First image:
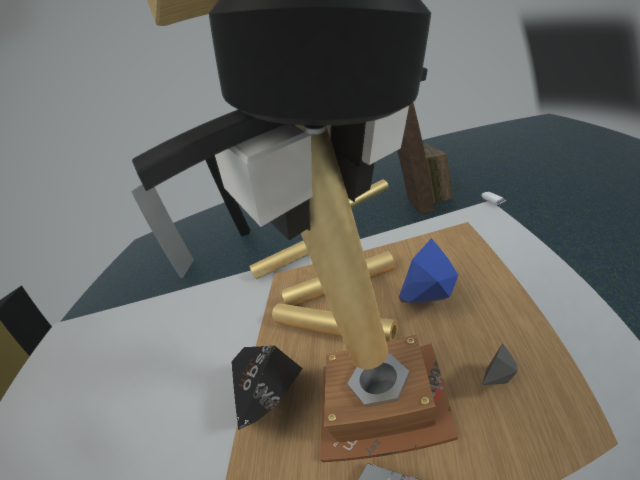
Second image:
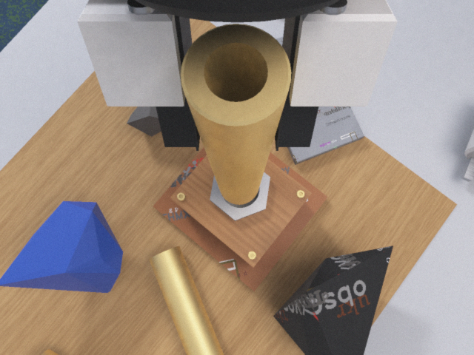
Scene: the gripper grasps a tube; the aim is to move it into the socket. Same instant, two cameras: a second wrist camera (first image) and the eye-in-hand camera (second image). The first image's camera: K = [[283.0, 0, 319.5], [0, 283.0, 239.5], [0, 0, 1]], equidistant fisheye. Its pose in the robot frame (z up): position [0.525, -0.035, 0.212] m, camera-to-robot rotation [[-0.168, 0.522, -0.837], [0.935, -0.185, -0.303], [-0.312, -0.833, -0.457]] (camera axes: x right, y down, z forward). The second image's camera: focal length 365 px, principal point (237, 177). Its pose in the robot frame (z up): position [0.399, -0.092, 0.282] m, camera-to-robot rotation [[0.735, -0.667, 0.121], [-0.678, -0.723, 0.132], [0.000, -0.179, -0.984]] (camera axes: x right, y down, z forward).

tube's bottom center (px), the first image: (369, 353)
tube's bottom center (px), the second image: (239, 184)
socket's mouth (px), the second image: (240, 188)
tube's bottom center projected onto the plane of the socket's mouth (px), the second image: (238, 191)
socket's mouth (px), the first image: (378, 377)
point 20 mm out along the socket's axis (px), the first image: (372, 361)
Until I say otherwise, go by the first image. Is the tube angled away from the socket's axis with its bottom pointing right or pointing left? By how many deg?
left, 1 degree
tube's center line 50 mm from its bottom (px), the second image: (238, 165)
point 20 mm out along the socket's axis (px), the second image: (240, 183)
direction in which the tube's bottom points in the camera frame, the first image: [0.30, 0.84, 0.46]
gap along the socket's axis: 26.5 mm
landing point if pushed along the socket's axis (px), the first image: (376, 375)
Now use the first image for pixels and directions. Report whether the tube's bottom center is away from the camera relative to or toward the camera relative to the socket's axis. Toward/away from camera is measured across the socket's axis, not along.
away
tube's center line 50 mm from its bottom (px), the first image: (350, 294)
